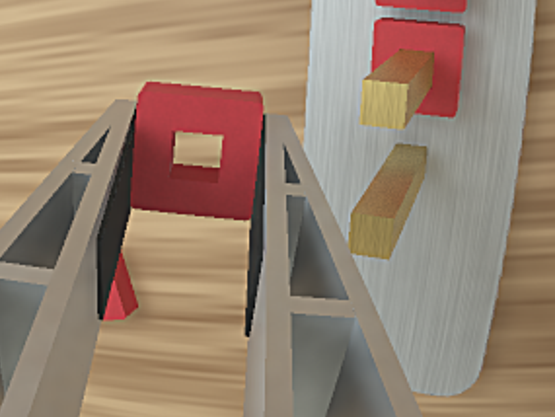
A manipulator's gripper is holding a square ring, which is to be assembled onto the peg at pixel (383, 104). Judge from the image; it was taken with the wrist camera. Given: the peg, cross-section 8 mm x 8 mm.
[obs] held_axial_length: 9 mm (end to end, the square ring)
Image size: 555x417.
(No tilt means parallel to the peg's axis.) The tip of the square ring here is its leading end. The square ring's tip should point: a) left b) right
b
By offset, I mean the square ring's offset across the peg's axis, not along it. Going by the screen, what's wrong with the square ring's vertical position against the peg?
It's low
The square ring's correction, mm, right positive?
32 mm
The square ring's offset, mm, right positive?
-32 mm
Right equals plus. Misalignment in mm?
-32 mm
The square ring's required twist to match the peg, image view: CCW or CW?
CCW
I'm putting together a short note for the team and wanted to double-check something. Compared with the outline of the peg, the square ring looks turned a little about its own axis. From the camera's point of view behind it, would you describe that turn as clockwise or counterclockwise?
Clockwise
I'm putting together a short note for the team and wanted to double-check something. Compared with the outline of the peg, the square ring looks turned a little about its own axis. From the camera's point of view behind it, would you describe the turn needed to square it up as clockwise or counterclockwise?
Counterclockwise
